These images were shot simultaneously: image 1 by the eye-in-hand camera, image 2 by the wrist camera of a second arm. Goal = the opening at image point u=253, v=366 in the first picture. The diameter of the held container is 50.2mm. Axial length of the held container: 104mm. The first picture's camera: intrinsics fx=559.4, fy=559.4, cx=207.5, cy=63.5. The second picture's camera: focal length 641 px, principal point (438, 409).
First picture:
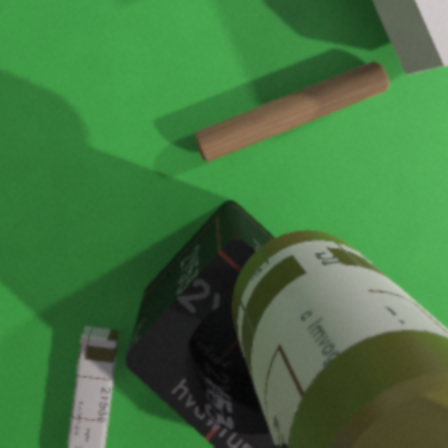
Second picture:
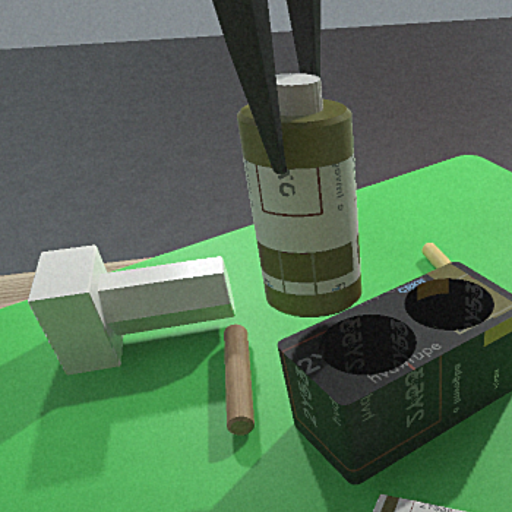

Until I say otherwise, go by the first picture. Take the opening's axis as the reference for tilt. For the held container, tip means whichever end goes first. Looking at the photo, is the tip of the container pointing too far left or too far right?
It's pointing too far left.
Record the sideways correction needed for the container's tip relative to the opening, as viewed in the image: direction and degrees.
Right, 6°
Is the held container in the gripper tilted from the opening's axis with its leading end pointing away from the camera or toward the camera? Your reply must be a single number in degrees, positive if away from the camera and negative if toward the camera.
-2
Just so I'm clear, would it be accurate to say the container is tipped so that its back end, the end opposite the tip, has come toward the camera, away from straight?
No
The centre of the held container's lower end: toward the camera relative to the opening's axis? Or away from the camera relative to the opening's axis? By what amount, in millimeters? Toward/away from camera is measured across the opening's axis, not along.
toward, 26.0 mm
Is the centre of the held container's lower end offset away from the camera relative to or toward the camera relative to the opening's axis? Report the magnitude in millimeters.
toward, 26.0 mm
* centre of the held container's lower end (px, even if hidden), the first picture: (303, 301)
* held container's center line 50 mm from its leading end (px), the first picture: (359, 384)
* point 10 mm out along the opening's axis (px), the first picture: (255, 381)
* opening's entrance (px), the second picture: (368, 343)
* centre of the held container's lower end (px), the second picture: (314, 296)
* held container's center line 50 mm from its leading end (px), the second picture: (304, 202)
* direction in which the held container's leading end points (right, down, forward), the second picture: [-0.02, 0.79, 0.61]
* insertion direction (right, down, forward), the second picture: [0.00, 0.72, 0.70]
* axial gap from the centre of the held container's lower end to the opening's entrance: 16.1 mm
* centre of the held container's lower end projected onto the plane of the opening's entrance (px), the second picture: (318, 320)
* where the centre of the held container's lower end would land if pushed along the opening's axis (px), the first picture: (295, 282)
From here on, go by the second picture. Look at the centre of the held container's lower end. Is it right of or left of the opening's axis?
left
